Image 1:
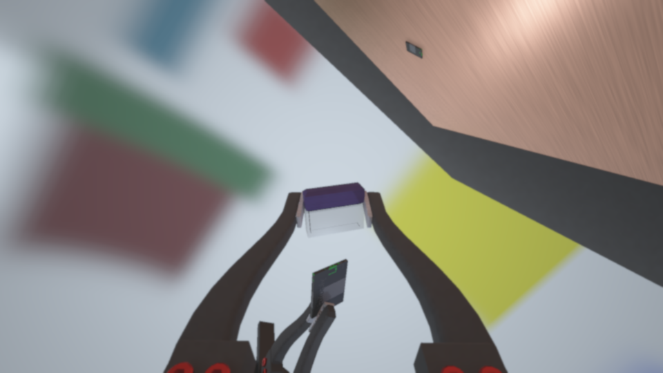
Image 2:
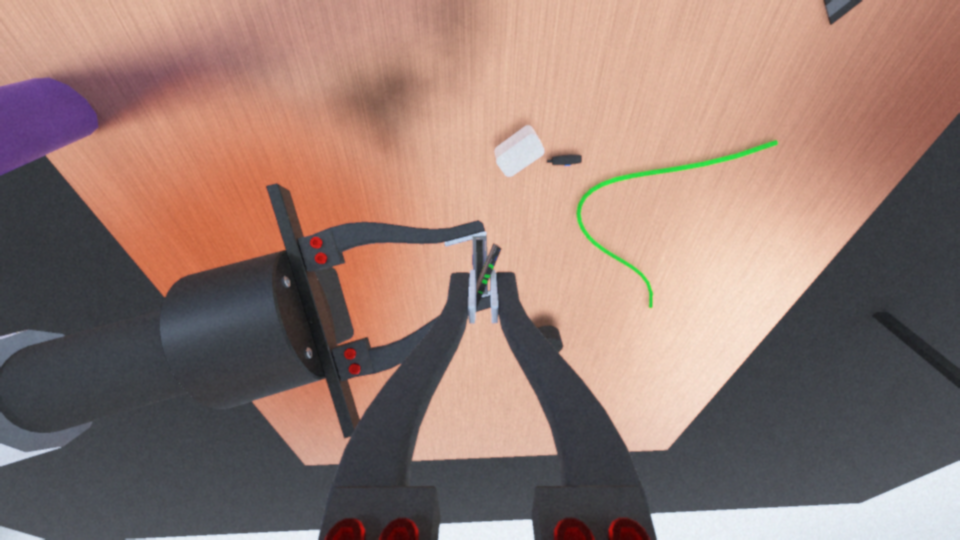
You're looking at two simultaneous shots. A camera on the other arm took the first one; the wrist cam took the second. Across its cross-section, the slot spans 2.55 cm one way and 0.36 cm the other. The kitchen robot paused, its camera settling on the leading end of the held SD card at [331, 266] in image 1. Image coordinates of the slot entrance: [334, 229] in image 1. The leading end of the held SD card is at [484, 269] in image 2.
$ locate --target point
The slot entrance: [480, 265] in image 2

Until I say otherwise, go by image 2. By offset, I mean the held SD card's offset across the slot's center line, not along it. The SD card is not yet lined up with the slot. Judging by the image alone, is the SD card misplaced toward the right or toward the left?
Toward the right
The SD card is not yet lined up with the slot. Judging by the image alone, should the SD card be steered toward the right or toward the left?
Toward the left
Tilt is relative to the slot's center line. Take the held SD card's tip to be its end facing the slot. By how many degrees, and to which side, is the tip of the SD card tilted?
2.2° to the right
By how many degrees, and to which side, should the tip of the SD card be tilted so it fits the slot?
2.2° to the left
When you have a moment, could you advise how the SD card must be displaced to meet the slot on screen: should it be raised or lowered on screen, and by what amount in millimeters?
Raised, 3 mm
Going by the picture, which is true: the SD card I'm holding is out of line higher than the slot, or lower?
lower
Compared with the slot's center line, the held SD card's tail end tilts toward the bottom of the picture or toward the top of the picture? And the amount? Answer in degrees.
6.9° down
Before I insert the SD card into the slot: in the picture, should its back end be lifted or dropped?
Lifted
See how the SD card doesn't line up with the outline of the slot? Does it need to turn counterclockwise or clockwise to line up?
counterclockwise
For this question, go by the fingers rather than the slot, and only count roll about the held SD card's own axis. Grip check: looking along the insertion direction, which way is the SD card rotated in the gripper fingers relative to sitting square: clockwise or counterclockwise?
Clockwise
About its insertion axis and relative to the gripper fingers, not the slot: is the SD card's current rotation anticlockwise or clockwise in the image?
clockwise
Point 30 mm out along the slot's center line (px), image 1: [336, 273]
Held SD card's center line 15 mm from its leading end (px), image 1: [329, 287]
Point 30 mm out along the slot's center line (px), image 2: [482, 263]
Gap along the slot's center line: 25 mm
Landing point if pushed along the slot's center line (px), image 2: [482, 270]
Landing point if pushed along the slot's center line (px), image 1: [329, 228]
